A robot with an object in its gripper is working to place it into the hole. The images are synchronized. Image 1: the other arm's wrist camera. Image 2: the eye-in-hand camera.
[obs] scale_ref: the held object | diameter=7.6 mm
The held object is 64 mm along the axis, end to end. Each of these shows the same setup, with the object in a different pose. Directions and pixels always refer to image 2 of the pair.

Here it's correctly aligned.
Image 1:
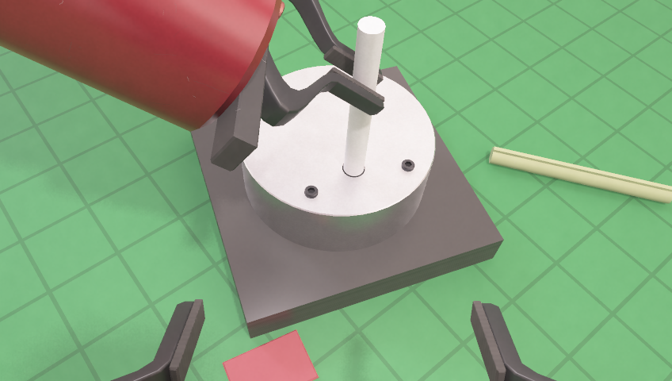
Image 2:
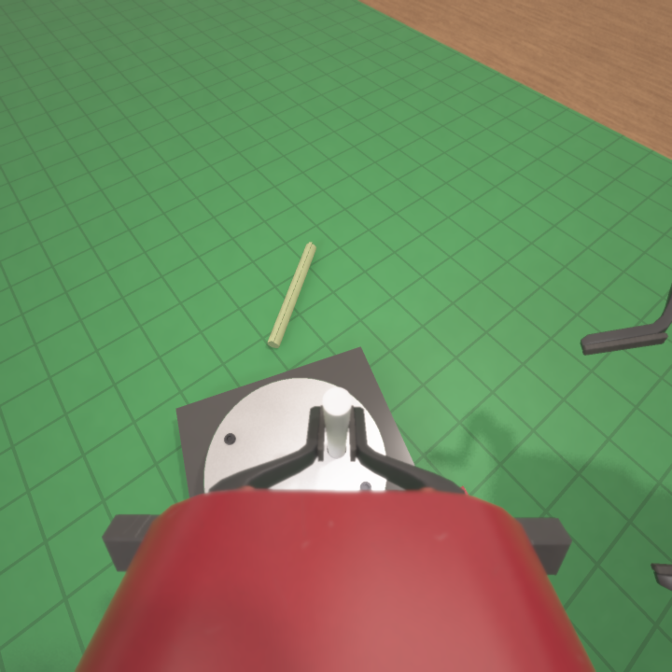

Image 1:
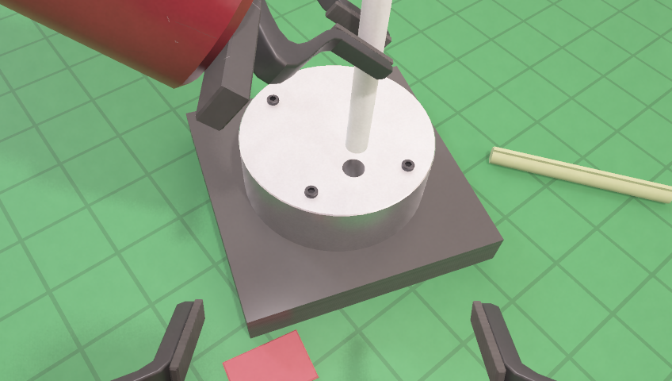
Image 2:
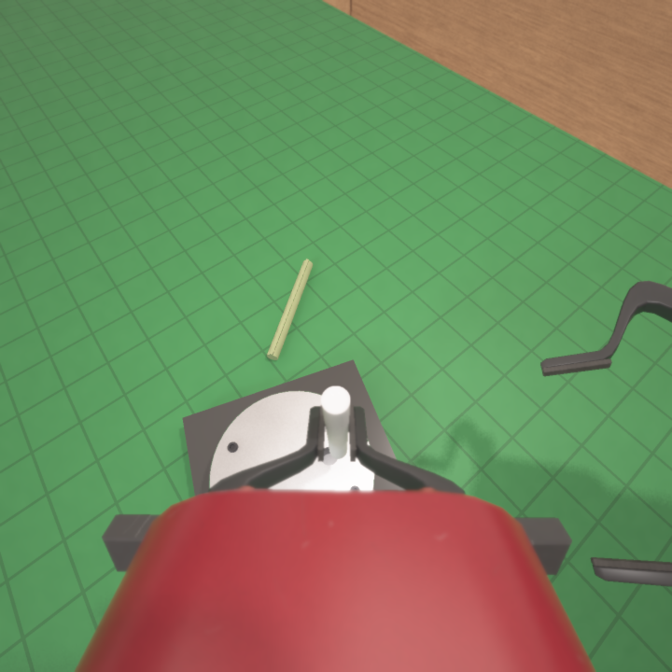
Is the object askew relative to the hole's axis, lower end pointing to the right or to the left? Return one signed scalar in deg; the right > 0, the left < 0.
1
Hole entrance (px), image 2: (329, 455)
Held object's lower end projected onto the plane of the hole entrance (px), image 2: (338, 457)

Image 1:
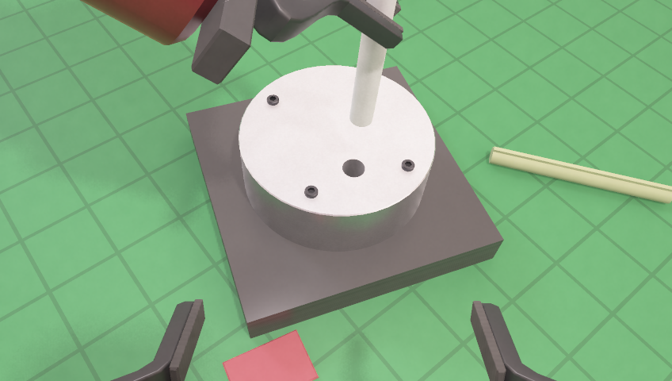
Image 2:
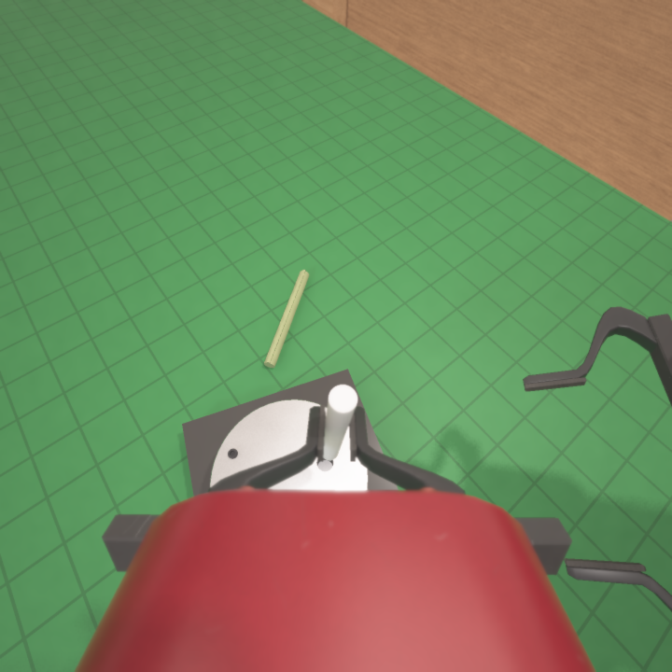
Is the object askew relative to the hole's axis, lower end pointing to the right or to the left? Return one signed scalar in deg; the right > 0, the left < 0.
-2
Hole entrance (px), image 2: (325, 462)
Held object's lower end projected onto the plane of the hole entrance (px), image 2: (328, 462)
